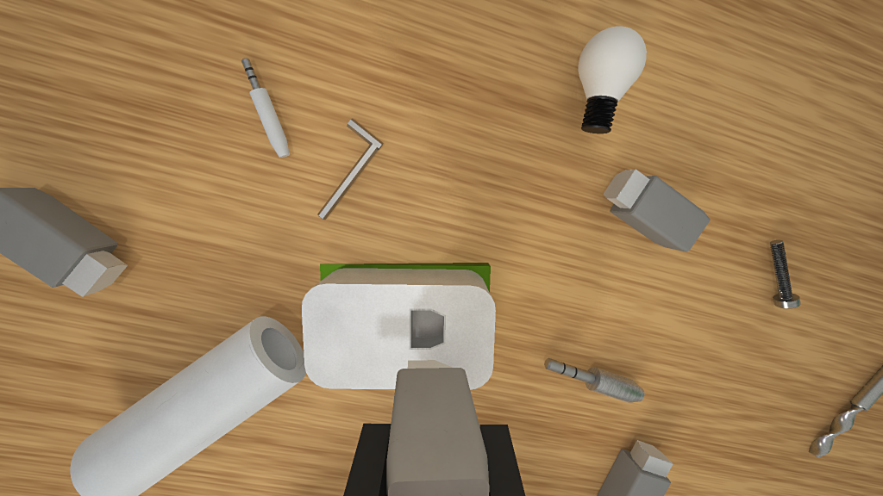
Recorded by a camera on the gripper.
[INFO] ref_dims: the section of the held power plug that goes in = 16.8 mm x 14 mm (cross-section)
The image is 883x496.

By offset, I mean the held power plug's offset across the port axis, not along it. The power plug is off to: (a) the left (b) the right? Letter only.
b
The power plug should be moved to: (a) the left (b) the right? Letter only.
a
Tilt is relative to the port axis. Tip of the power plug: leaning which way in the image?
Left
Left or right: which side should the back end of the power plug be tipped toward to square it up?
Left
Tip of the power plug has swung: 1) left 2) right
1
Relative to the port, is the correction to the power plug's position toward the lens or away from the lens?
Toward the lens
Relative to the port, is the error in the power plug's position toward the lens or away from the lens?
Away from the lens
